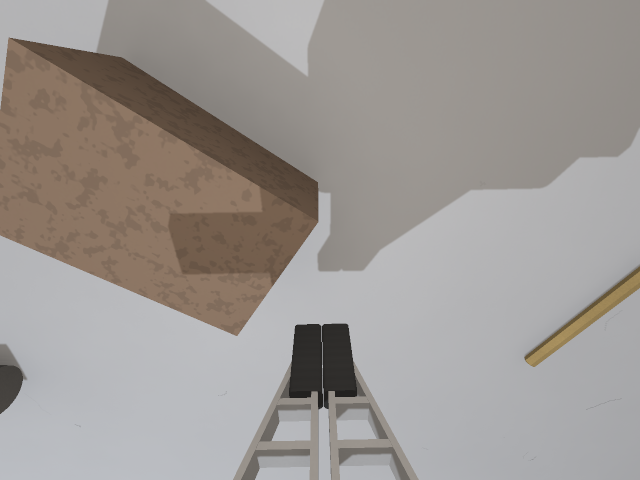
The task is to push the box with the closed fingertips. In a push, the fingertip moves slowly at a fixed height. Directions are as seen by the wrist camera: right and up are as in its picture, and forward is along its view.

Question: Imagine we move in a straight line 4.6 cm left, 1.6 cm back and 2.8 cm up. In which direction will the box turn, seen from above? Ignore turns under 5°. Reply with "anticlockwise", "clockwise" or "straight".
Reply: clockwise
